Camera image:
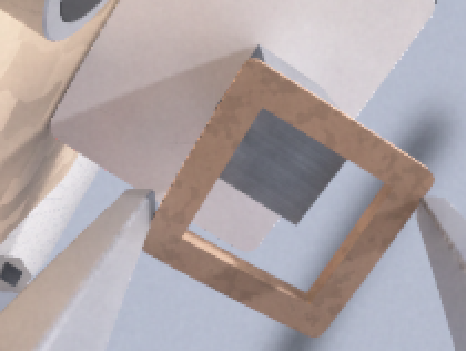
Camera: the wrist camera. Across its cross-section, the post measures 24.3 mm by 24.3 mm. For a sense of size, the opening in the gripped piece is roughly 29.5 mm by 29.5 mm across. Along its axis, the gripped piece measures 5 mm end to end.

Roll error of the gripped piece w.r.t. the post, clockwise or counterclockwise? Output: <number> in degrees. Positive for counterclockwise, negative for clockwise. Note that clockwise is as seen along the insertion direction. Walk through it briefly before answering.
Across its leading end, its midline runs from (191, 150) to (371, 252)
Matched to the post, that would run from (194, 145) to (368, 256)
So it's rolled about 3° counterclockwise
So: +3
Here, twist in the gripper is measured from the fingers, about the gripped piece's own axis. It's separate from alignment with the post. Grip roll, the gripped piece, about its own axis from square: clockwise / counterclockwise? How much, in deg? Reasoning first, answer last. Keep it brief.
Across its leading end, its midline runs from (191, 150) to (371, 252)
Square in the fingers, that would run from (177, 204) to (389, 203)
So it's rolled about 31° clockwise
So: Clockwise, 31°
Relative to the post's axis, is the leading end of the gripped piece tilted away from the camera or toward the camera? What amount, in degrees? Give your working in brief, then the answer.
If it were straight, the gripped piece would be seen about 24° from end-on
It's seen about 21° from end-on
Its tail end leans 24 - 21 = 3° toward the camera, so its leading end points away from the camera
So: Away, 3°
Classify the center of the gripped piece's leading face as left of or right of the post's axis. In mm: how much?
Left, 2.0 mm
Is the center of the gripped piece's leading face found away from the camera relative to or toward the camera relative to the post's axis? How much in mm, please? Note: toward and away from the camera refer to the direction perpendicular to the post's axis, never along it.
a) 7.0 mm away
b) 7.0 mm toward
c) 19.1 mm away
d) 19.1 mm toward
a
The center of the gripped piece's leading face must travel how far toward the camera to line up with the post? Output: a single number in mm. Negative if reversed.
+7.0
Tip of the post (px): (283, 153)
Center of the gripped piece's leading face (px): (285, 204)
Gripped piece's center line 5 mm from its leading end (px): (287, 213)
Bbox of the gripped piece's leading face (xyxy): [141, 53, 430, 327]
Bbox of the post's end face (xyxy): [203, 74, 362, 225]
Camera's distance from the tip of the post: 11.0 cm
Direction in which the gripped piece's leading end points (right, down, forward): [-0.07, -0.29, 0.96]
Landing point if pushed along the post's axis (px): (281, 186)
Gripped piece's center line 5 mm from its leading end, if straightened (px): (287, 215)
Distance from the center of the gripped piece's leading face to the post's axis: 7.3 mm
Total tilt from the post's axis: 4°
